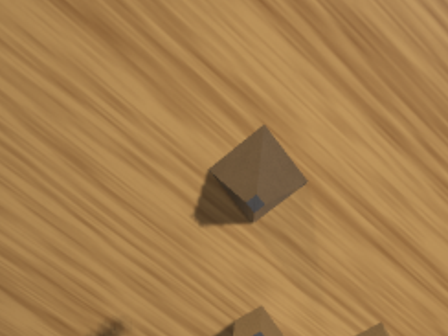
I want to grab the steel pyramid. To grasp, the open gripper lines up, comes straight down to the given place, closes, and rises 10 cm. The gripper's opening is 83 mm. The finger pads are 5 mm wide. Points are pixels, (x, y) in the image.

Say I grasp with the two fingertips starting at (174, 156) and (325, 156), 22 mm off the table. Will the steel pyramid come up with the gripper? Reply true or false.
false
